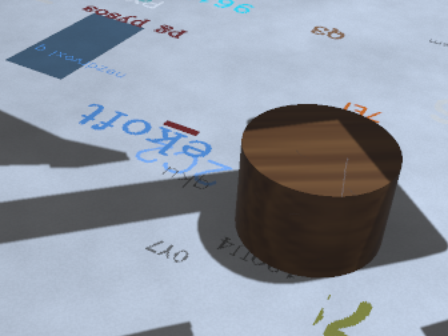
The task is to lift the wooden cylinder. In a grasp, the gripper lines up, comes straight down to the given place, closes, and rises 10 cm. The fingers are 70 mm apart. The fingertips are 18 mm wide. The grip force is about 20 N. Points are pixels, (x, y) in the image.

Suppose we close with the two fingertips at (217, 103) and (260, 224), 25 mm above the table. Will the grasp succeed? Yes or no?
No
